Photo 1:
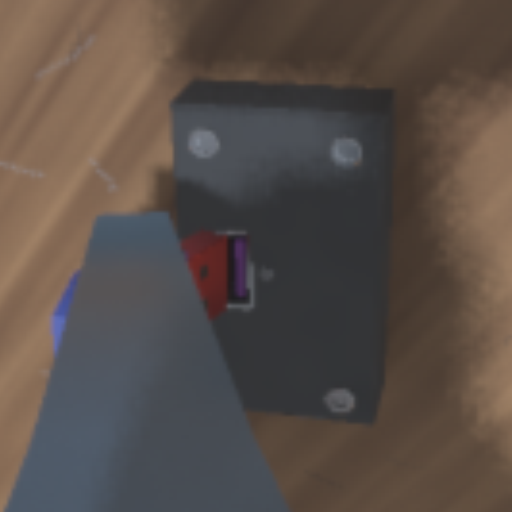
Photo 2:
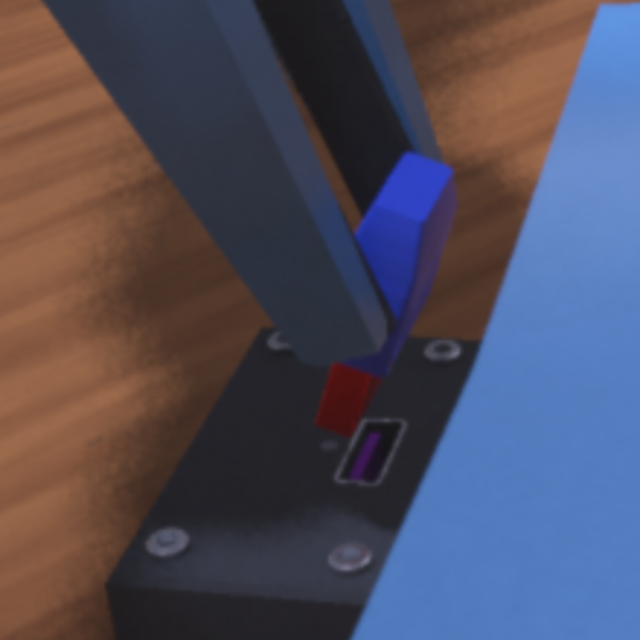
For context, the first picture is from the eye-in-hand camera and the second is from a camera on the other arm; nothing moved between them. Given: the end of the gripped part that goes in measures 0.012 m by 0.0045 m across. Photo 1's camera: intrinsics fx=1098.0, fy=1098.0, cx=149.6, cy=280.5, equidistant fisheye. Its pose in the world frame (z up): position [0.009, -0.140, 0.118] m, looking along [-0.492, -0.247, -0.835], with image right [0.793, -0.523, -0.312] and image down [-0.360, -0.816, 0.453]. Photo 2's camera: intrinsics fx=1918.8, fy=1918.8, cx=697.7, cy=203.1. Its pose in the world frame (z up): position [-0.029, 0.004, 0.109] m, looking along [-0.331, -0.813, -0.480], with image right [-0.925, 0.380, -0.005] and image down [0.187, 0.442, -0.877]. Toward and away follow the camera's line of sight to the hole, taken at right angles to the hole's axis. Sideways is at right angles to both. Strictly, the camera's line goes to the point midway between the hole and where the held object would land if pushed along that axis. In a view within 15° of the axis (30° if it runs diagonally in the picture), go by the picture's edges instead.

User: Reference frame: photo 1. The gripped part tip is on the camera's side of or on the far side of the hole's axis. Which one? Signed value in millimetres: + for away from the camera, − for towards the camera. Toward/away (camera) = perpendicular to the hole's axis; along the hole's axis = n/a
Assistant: -5

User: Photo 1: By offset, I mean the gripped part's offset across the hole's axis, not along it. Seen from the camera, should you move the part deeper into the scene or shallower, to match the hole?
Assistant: Deeper

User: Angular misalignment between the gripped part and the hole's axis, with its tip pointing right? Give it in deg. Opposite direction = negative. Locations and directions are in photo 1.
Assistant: +18

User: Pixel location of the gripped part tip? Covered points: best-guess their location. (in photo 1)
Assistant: [214, 269]

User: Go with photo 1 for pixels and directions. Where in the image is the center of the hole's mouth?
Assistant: [233, 270]

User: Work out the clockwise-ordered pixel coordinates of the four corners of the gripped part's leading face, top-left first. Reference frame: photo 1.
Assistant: [201, 228], [227, 235], [227, 310], [202, 302]

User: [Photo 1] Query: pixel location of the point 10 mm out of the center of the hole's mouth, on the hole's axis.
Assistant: [216, 300]

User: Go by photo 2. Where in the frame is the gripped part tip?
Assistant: [348, 402]

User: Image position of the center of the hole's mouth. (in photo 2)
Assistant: [371, 450]

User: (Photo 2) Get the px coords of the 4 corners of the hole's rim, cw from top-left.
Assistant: [365, 420], [404, 422], [377, 483], [336, 480]

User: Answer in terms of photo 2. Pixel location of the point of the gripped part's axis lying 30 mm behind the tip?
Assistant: [411, 197]

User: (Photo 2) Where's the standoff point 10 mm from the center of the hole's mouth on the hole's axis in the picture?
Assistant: [364, 382]

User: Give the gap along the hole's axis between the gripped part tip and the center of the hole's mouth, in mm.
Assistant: 11 mm

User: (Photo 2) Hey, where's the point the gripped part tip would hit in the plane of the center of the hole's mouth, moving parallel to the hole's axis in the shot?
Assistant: [357, 478]

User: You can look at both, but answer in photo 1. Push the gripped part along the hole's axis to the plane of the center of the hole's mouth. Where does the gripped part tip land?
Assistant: [233, 238]

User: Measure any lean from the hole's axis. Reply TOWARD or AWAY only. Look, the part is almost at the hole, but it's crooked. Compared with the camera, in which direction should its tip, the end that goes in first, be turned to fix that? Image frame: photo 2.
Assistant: TOWARD

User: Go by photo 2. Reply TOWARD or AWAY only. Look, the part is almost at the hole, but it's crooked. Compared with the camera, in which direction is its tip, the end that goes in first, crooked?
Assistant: AWAY

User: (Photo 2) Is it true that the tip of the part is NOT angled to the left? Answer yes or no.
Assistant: no

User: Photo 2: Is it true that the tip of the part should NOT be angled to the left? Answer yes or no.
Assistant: yes
